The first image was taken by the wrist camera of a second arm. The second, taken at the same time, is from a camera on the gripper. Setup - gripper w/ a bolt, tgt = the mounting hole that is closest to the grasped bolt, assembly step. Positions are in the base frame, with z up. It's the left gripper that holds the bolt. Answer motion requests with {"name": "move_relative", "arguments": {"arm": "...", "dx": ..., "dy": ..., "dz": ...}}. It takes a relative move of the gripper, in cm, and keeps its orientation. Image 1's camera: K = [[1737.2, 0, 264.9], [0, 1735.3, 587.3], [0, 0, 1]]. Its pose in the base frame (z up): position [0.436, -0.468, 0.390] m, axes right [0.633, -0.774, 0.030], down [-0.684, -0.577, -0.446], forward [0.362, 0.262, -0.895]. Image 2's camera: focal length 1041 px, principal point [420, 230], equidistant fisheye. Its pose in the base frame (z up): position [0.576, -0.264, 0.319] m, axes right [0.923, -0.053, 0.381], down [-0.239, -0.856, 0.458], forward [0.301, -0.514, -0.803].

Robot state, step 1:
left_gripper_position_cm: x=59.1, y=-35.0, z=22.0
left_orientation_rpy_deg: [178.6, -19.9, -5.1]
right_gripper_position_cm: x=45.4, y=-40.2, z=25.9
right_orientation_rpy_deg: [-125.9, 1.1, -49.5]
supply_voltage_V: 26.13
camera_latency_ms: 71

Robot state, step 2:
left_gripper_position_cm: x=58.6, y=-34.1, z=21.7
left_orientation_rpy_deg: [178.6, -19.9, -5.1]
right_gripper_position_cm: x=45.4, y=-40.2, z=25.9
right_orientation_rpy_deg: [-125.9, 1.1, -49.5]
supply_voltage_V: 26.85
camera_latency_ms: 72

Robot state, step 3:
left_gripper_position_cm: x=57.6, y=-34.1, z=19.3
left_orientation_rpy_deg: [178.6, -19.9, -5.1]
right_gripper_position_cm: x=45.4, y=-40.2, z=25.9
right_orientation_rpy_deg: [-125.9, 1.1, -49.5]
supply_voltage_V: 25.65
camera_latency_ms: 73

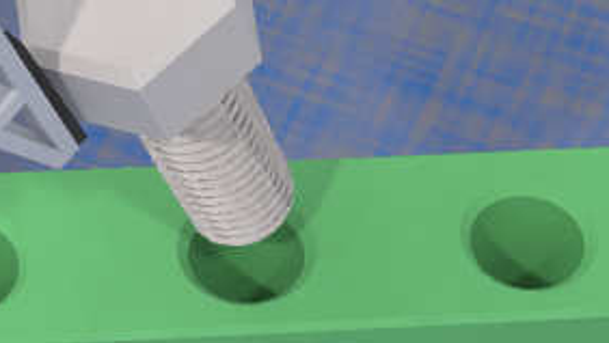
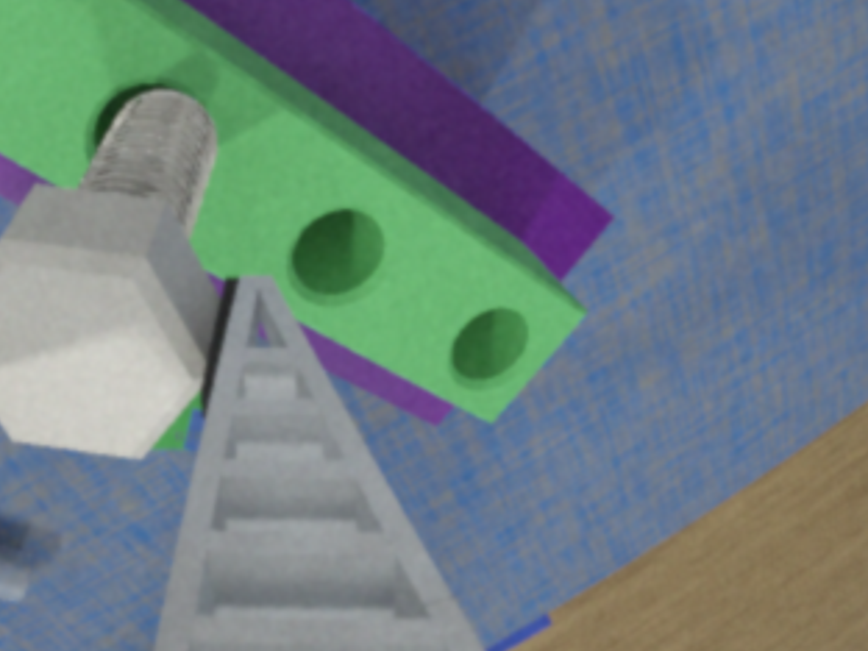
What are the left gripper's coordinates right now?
x=57.6, y=-34.1, z=19.3
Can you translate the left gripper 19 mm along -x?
{"name": "move_relative", "arguments": {"arm": "left", "dx": -1.9, "dy": 0.0, "dz": 0.0}}
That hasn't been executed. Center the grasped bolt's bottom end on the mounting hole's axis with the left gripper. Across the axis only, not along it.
{"name": "move_relative", "arguments": {"arm": "left", "dx": -0.3, "dy": -0.3, "dz": 0.0}}
